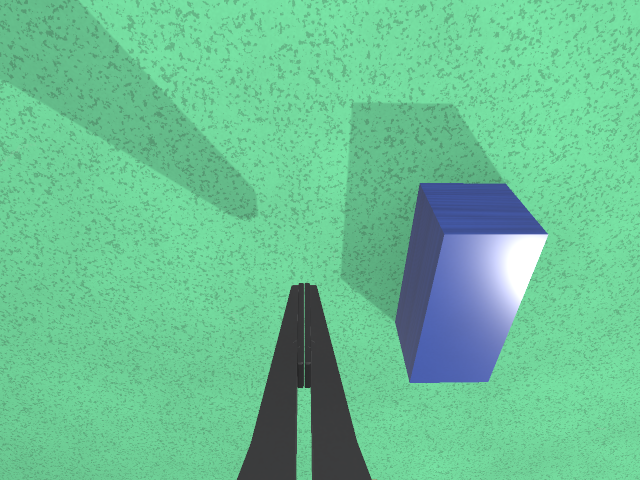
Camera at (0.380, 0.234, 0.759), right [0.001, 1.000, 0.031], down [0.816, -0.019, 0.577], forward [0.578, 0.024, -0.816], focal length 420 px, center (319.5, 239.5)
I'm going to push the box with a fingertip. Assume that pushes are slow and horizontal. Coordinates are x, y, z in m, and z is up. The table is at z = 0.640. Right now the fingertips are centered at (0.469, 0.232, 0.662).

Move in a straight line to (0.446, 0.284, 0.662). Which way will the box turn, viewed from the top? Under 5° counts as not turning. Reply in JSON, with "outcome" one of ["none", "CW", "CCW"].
{"outcome": "CW"}

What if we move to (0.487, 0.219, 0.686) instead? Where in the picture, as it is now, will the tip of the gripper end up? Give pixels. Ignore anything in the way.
(263, 398)

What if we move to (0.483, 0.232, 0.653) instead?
(305, 305)

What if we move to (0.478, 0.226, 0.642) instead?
(290, 275)
